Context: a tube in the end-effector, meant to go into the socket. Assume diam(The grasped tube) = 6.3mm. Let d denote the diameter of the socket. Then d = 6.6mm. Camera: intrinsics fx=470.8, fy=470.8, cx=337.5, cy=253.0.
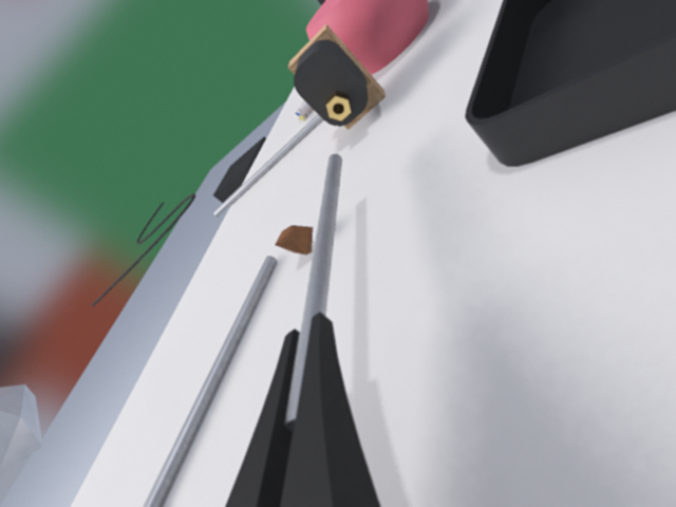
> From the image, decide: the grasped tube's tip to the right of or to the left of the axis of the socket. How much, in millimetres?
0 mm
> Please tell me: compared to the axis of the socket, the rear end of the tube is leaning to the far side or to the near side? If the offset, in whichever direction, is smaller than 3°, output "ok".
ok
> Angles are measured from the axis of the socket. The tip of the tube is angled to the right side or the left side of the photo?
It is angled to the right side.
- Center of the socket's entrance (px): (338, 108)
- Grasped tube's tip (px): (335, 160)
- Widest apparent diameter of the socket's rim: 12 px
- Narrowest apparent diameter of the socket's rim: 12 px
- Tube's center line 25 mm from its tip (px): (331, 188)
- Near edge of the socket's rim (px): (338, 102)
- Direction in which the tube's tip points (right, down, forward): [0.05, -0.60, 0.80]
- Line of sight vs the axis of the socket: 20°
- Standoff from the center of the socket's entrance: 64 mm
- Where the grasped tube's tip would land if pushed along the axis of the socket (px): (337, 108)
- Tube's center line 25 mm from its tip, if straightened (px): (333, 188)
